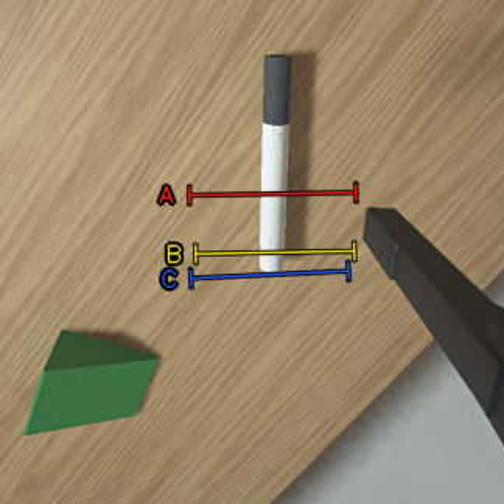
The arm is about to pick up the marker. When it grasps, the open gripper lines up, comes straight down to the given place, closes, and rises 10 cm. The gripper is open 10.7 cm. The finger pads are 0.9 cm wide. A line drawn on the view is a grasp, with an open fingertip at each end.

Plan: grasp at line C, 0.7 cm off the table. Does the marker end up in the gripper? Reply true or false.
false
